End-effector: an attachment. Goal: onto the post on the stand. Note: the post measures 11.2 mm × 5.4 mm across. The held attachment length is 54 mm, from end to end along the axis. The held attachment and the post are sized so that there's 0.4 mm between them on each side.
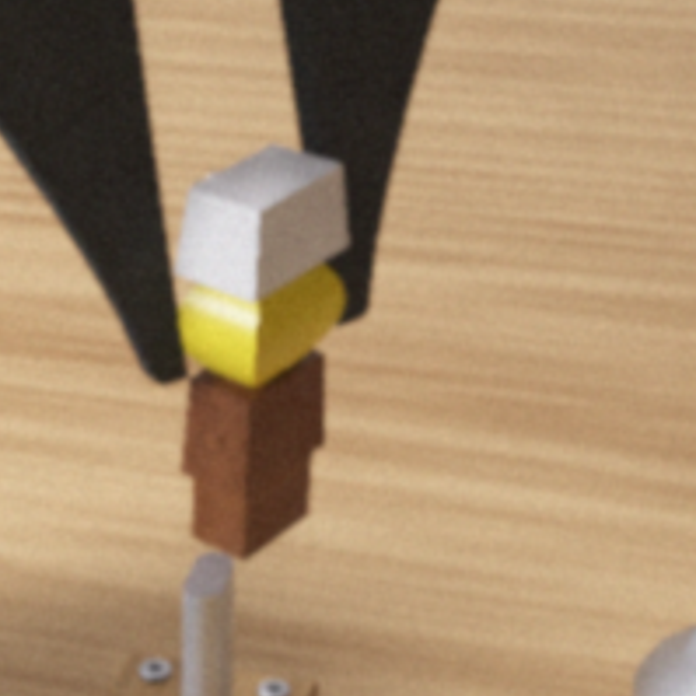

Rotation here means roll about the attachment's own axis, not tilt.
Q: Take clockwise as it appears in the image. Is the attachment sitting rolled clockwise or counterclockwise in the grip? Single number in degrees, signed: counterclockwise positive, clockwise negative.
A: 26
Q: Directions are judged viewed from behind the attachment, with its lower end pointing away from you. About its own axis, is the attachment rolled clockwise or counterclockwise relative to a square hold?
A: Counterclockwise
